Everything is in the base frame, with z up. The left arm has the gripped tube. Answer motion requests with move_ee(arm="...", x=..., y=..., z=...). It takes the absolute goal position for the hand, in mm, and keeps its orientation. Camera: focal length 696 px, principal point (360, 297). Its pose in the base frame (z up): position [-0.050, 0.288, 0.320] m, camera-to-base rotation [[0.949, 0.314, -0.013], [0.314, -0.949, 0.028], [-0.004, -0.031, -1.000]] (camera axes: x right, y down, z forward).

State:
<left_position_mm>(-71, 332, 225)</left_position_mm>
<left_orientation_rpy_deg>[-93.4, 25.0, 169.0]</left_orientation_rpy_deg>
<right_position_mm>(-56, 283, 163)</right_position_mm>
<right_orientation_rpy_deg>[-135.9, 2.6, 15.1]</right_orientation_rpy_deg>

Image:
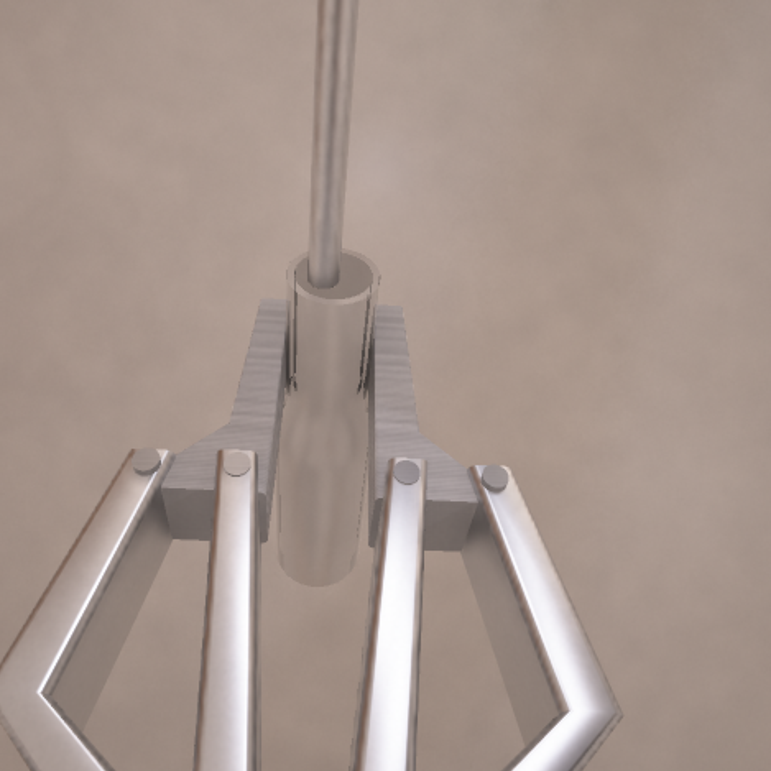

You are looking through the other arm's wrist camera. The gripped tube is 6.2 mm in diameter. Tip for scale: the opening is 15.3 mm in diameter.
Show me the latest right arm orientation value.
[-135.9, 2.6, 15.1]
